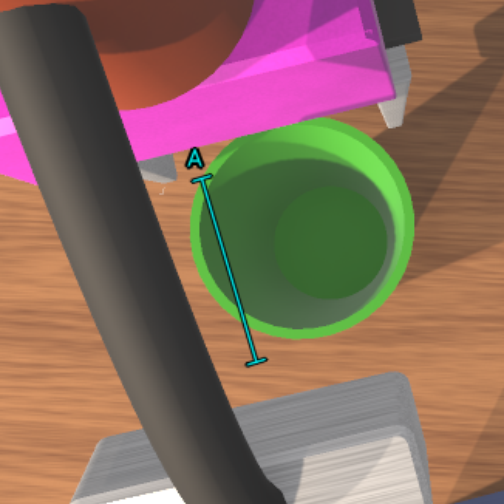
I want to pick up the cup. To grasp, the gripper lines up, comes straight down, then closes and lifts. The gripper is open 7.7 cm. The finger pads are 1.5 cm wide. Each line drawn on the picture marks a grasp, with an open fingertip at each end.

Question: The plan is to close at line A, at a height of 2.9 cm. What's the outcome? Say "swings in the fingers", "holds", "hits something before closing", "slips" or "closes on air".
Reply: slips
